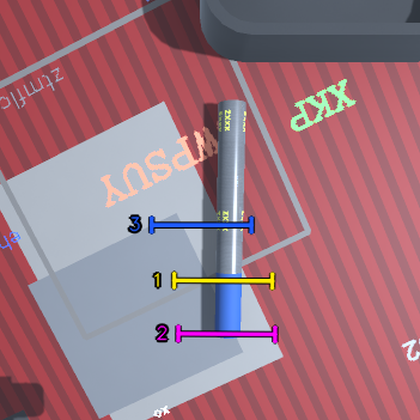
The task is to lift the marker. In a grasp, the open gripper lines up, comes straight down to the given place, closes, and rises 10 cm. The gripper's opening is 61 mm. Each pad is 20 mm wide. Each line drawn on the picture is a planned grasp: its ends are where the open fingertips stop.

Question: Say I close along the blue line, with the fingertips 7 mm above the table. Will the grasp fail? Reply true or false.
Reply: false
